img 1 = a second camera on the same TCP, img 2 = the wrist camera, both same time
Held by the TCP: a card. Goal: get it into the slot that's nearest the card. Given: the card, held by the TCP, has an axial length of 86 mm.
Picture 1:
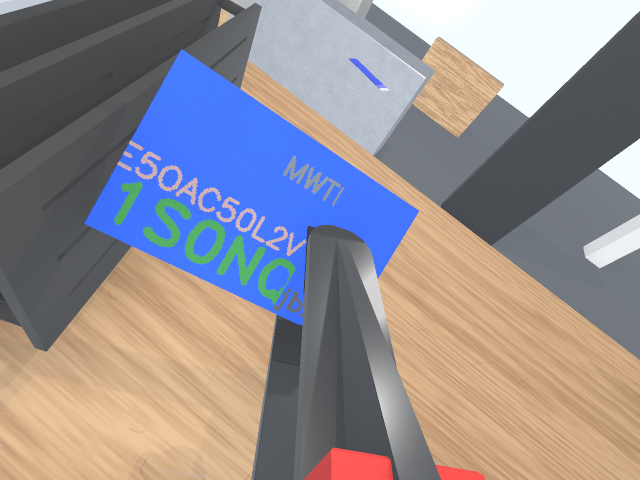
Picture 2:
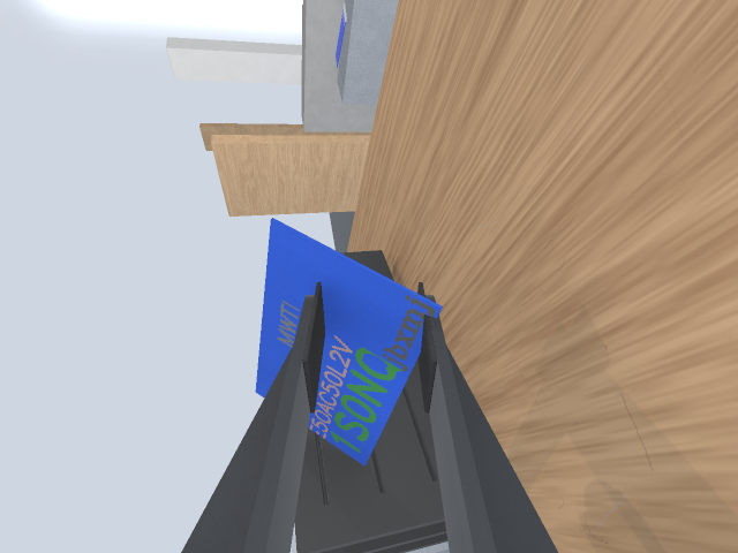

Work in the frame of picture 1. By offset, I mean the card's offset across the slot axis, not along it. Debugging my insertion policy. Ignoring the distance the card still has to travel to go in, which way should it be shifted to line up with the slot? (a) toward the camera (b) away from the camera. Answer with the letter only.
b
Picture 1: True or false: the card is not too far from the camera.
True
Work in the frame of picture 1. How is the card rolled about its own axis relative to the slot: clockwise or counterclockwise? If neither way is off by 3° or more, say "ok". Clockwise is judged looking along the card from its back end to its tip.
Counterclockwise
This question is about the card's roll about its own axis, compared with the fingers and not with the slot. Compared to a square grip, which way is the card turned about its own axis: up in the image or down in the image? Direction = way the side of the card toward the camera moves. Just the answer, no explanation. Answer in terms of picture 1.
Up
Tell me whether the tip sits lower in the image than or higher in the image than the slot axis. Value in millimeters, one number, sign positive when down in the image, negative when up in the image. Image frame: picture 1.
-3.2
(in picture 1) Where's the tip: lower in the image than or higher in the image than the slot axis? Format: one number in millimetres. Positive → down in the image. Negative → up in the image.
-3.2
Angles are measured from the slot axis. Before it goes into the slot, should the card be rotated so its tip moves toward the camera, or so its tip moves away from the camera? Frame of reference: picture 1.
It should be rotated so its tip moves away from the camera.
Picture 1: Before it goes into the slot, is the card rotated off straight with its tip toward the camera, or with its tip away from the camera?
It's rotated with its tip toward the camera.
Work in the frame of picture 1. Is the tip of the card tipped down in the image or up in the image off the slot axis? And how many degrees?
Up, 5°
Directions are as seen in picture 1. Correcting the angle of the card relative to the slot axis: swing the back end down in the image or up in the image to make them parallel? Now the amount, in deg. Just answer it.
Up, 5°
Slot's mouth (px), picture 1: [120, 144]
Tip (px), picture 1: [132, 137]
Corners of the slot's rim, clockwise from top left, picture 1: [43, 205], [170, 100], [169, 105], [45, 211]
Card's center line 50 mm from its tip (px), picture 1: [290, 227]
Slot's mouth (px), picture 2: [317, 431]
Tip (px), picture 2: [308, 427]
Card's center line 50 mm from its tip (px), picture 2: [329, 346]
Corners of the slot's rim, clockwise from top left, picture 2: [307, 375], [311, 374], [329, 503], [323, 504]
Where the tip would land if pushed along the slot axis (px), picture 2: [308, 430]
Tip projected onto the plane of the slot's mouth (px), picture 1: [122, 132]
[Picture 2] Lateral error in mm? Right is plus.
-3.5 mm
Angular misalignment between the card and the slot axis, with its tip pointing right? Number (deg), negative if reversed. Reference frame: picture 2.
-8
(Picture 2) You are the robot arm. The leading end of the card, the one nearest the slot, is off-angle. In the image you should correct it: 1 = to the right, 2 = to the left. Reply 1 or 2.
1
